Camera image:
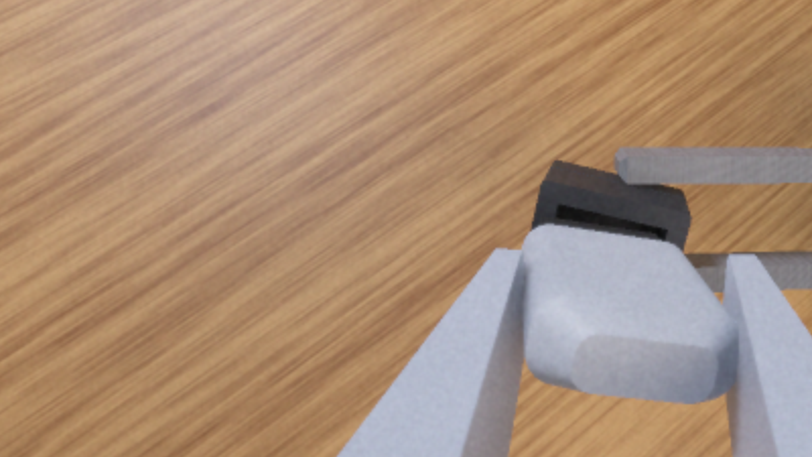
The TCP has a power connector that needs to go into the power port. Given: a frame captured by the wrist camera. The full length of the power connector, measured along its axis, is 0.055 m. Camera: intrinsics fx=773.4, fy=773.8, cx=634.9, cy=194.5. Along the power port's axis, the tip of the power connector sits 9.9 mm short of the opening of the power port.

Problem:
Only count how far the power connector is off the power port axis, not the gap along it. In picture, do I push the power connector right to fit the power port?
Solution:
Yes

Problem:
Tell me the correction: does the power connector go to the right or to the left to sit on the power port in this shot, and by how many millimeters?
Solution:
To the right, 2.5 millimeters

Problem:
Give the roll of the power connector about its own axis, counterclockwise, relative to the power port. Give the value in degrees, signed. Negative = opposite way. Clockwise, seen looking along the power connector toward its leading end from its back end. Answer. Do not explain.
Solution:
+2

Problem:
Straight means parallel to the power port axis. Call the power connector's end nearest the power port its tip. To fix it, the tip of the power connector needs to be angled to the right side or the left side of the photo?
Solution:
It needs to be angled to the right side.

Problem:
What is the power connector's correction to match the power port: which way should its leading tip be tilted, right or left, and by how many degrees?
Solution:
Right, 9 degrees
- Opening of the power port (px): (608, 237)
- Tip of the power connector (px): (594, 245)
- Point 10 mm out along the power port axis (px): (606, 251)
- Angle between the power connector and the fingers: 19°
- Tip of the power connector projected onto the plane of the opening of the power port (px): (596, 231)
